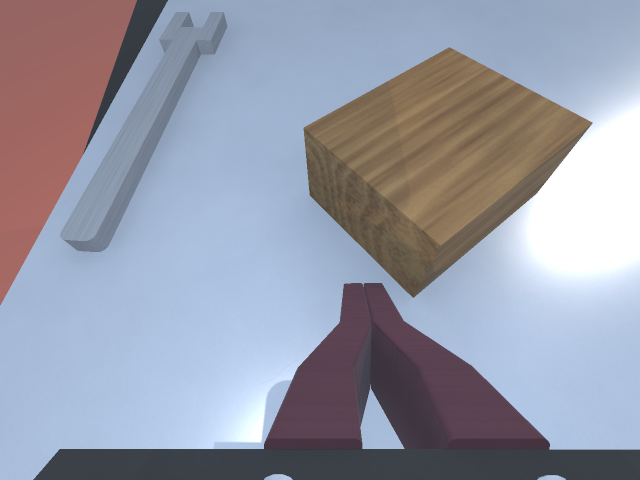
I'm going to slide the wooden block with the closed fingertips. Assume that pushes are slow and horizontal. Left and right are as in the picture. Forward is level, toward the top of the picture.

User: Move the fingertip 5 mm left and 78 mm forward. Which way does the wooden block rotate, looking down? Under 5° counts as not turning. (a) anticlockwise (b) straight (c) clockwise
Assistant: c

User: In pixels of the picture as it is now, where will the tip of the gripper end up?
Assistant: (339, 141)

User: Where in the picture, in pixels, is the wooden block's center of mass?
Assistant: (432, 164)
